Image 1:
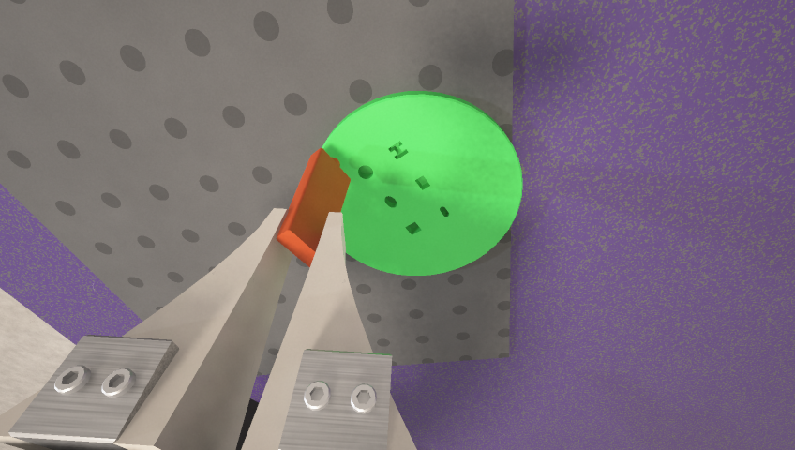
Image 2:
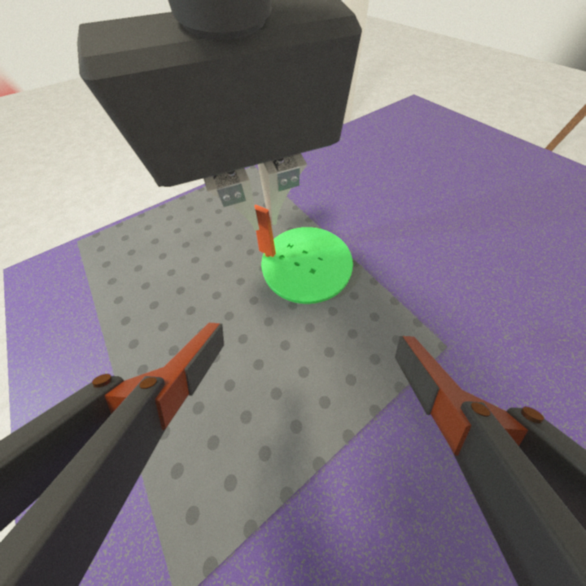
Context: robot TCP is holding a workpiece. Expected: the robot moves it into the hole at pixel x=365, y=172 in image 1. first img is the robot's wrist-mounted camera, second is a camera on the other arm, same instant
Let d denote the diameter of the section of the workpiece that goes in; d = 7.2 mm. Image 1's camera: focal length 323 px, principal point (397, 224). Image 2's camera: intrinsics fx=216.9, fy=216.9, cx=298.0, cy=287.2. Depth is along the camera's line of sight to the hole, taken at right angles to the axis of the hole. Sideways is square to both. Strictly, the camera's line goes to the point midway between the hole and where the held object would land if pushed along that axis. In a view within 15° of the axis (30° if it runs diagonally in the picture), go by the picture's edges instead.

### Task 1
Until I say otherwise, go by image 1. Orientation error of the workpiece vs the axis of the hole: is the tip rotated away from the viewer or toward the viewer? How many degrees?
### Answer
3° away
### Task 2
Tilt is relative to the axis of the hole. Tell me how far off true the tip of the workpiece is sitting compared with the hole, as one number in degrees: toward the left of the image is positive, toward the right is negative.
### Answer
2°
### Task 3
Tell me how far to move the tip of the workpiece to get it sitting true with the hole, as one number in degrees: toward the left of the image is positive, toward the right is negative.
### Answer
-2°
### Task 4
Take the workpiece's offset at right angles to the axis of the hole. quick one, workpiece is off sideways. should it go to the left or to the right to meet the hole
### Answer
to the right
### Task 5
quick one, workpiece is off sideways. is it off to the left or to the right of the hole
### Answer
to the left
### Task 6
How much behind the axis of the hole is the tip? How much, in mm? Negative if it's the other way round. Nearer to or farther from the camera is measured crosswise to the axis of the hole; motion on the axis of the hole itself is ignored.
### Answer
-1
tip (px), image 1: (332, 164)
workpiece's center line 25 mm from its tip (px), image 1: (323, 188)
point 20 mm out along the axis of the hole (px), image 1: (360, 192)
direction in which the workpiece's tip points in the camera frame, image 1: [-0.02, -0.56, 0.83]
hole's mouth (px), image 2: (281, 257)
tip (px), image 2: (268, 254)
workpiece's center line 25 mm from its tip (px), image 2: (265, 239)
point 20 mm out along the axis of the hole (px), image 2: (280, 246)
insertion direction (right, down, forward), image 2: [0.03, 0.49, 0.87]
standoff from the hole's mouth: 5 mm
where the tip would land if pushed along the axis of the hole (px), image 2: (268, 257)
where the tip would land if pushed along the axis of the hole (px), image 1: (334, 159)
